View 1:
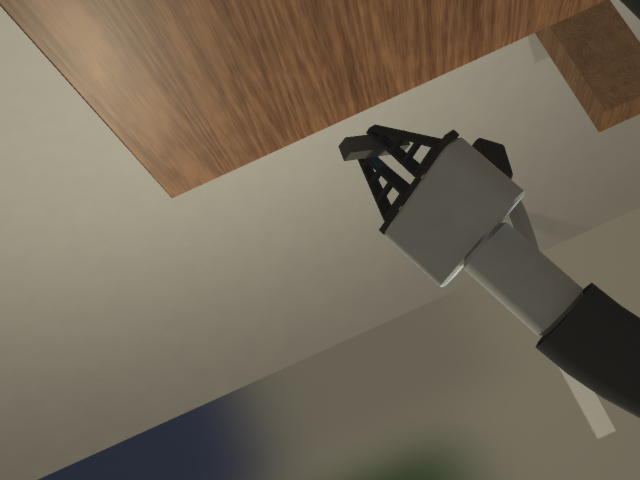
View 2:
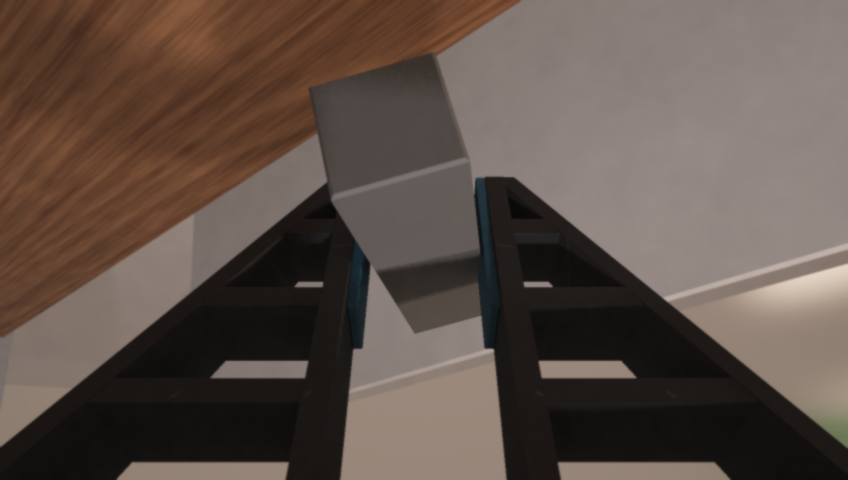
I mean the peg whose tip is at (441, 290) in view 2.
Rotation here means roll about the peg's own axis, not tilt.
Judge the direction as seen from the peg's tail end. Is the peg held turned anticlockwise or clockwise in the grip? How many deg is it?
13.8° anticlockwise

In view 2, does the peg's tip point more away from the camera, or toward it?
Away

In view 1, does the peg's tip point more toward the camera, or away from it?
Toward
